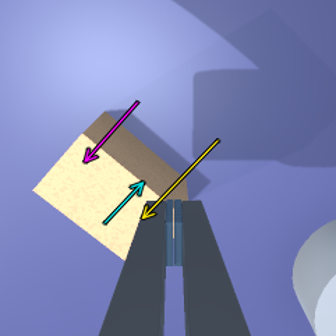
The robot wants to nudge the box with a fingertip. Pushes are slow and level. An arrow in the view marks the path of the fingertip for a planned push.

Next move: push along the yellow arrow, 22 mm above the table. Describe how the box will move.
It slides, and turns clockwise by about 50° (seen from above).
